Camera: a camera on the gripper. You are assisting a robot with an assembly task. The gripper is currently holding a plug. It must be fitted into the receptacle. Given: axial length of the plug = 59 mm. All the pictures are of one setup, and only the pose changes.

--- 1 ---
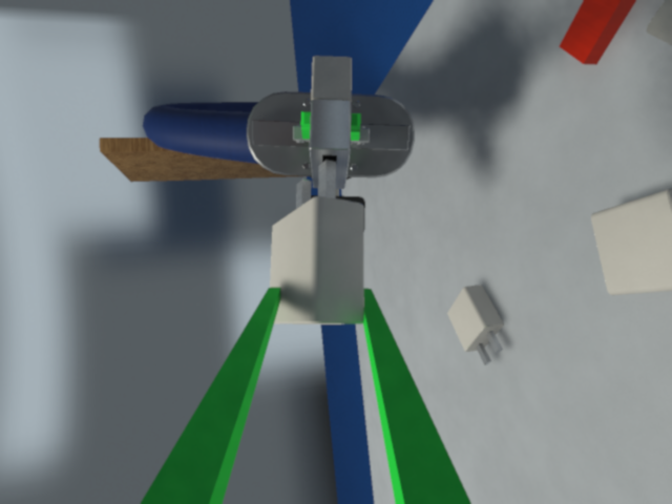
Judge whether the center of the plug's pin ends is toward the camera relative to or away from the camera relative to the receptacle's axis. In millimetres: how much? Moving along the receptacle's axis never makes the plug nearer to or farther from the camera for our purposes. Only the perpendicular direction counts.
away, 1.4 mm
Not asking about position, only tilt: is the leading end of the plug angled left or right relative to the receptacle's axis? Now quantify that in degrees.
left, 1 degree
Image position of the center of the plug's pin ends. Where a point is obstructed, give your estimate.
[314, 172]
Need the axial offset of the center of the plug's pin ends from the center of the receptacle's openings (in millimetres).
0.2 mm

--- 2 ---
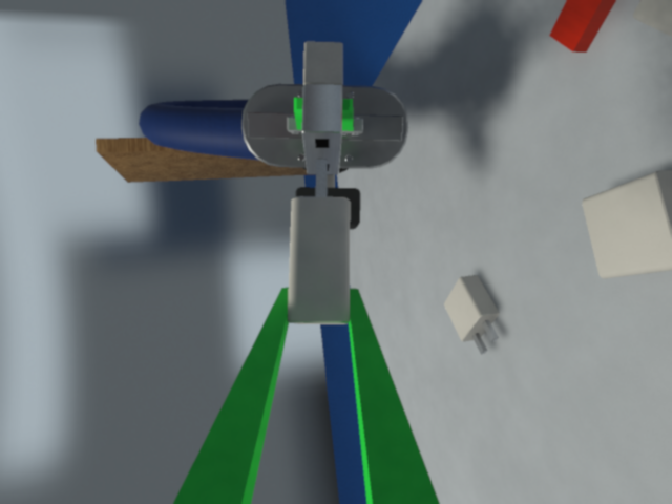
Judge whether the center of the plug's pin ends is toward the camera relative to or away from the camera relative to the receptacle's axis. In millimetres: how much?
0.0 mm
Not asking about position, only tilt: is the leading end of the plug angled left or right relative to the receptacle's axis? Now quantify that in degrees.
0 degrees
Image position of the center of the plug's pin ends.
[322, 173]
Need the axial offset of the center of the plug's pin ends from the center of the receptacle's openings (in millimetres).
7.2 mm

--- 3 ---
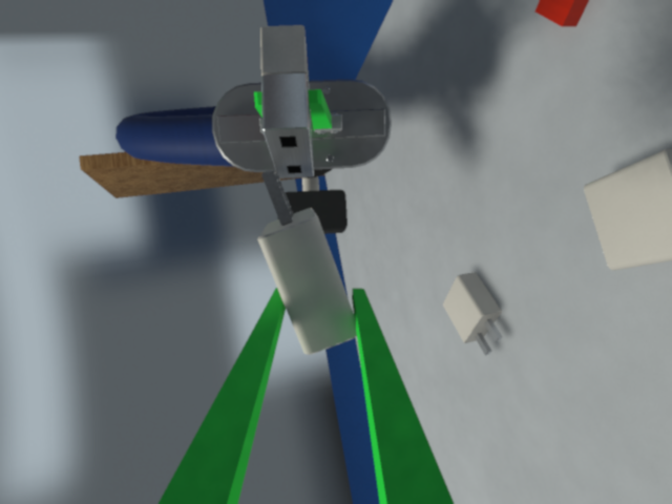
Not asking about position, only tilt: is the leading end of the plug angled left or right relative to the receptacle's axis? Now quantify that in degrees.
left, 19 degrees
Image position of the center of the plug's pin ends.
[269, 172]
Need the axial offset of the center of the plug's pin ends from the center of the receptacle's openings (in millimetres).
5.6 mm

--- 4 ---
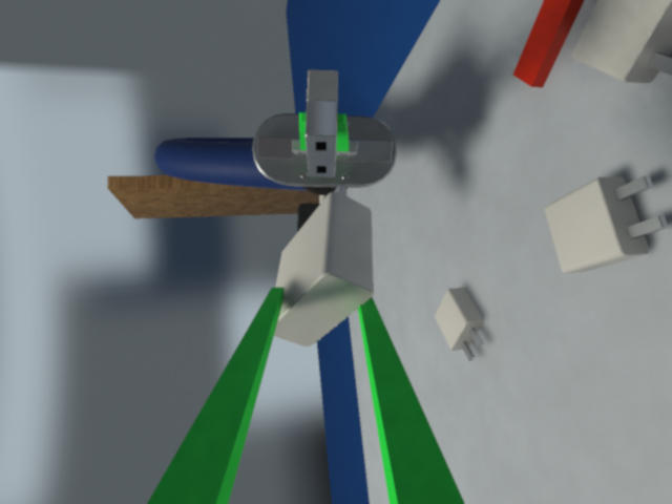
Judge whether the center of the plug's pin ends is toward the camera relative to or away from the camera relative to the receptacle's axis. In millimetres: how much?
toward, 6.6 mm
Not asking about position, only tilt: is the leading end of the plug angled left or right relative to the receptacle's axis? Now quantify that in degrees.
right, 3 degrees
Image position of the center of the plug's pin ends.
[326, 206]
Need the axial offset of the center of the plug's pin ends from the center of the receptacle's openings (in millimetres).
28.9 mm

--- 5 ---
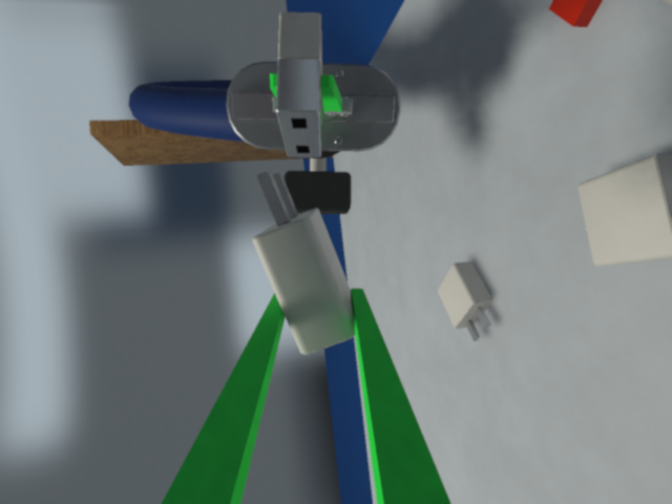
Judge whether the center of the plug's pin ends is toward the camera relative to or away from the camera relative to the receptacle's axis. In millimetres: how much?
toward, 5.1 mm
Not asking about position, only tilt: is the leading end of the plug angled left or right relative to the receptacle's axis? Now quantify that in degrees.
left, 24 degrees
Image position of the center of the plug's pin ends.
[269, 173]
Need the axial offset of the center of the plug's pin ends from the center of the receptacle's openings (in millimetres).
17.0 mm

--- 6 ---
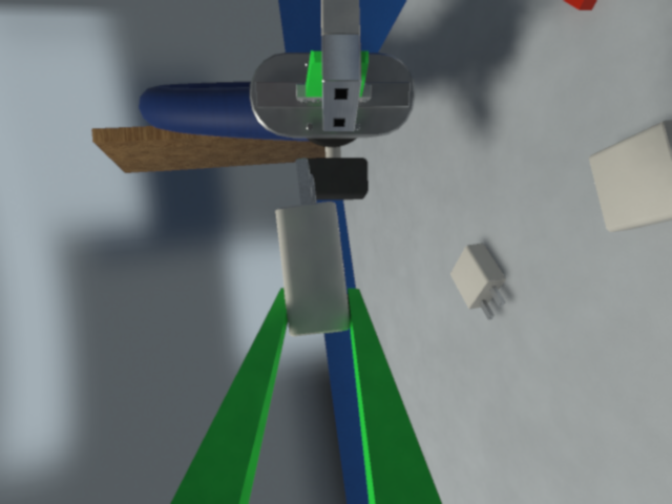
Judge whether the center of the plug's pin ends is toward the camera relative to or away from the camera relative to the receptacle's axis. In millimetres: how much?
toward, 6.5 mm
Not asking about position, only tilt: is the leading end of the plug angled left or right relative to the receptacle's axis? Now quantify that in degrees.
left, 6 degrees
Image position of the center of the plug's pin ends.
[305, 169]
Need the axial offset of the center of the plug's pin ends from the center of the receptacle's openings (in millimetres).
28.6 mm

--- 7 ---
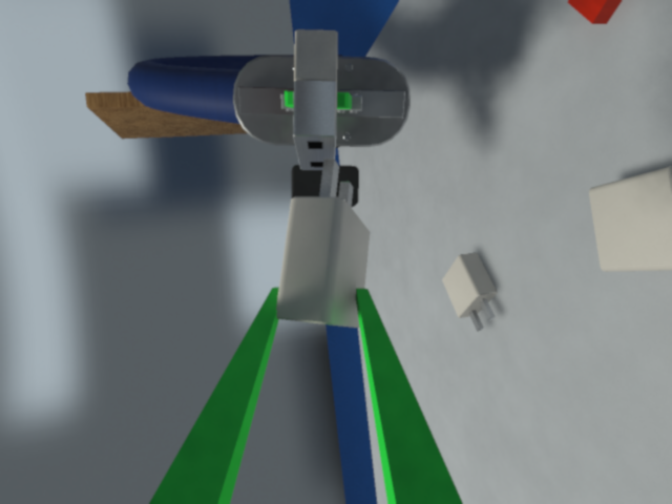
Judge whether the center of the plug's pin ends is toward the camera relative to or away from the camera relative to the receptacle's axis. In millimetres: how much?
away, 7.9 mm
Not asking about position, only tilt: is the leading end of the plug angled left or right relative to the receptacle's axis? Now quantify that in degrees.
right, 6 degrees
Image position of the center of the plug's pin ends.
[339, 173]
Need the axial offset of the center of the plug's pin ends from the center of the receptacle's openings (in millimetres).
4.4 mm

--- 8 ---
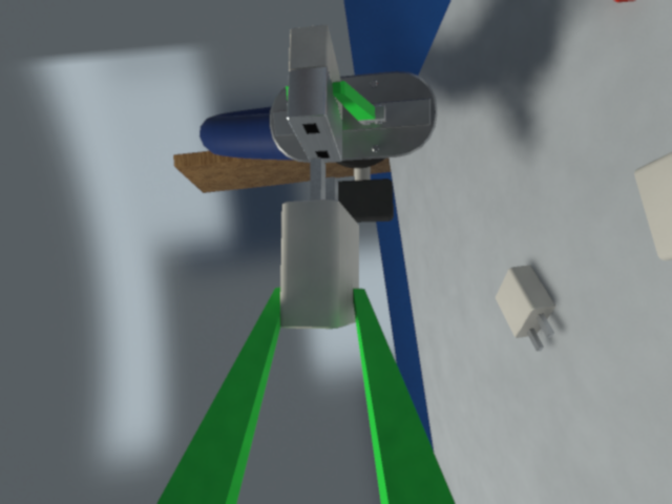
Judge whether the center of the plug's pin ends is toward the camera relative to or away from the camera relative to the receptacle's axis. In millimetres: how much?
toward, 0.7 mm
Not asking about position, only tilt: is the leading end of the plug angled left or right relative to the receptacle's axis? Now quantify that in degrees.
left, 1 degree
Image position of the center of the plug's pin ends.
[325, 170]
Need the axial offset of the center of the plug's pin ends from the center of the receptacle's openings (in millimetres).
12.0 mm
